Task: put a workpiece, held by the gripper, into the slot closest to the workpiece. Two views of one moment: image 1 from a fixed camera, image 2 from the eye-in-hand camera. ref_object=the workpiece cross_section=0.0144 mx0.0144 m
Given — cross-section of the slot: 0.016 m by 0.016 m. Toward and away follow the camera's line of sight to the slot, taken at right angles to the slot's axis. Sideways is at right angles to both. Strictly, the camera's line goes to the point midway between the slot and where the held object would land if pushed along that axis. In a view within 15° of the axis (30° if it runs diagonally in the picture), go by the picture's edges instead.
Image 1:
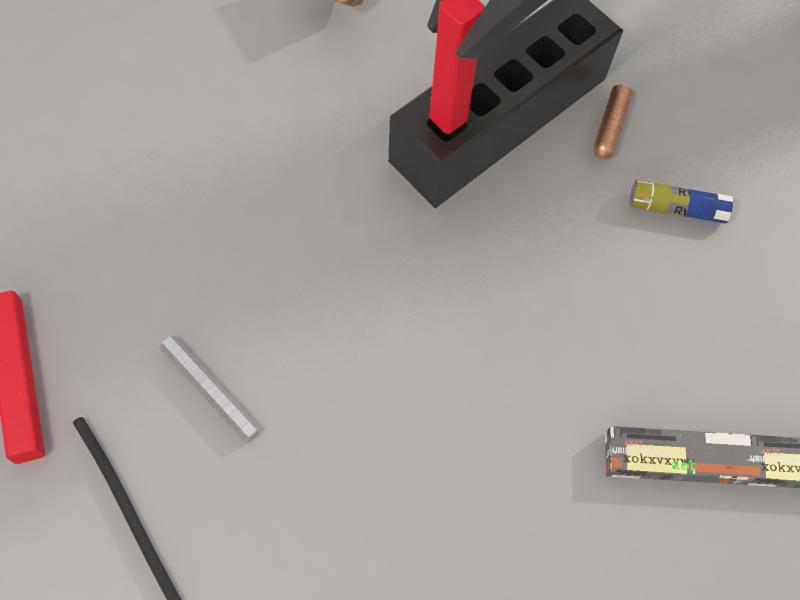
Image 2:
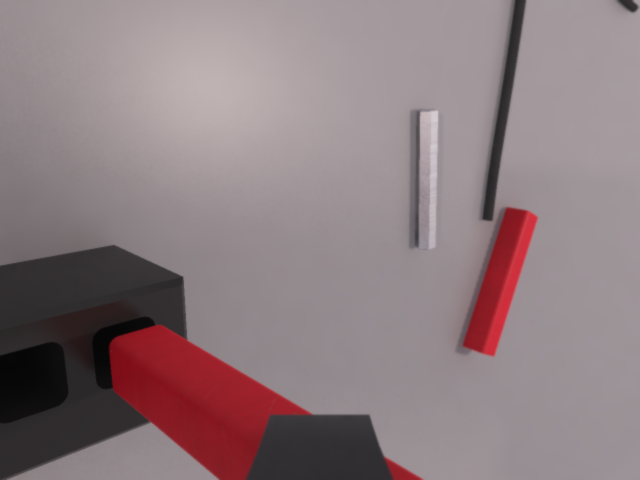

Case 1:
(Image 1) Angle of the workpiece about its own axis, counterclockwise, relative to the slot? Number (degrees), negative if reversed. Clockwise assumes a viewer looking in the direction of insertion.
0
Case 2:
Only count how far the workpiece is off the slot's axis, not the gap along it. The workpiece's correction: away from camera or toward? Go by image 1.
Away from the camera.
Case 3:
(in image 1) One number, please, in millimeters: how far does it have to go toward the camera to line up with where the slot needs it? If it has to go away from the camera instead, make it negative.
-0.7 mm
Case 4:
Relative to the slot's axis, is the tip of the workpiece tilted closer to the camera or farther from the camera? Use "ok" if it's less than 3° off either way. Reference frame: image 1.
ok
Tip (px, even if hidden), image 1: (448, 117)
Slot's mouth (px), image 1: (447, 124)
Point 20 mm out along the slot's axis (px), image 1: (450, 100)
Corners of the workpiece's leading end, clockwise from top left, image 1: (428, 116), (449, 101), (468, 119), (447, 134)
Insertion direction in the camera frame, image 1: [-0.03, 0.40, 0.92]
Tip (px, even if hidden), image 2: (139, 358)
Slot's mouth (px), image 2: (126, 352)
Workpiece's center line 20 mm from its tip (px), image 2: (183, 389)
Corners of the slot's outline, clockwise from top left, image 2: (90, 330), (154, 313), (158, 372), (97, 393)
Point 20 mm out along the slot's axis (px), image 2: (166, 381)
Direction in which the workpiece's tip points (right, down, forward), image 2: [-0.68, -0.19, 0.71]
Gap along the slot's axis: 6.4 mm
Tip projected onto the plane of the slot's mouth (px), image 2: (127, 349)
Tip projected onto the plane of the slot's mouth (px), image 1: (447, 125)
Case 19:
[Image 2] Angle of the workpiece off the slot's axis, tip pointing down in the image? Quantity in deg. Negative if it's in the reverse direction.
0
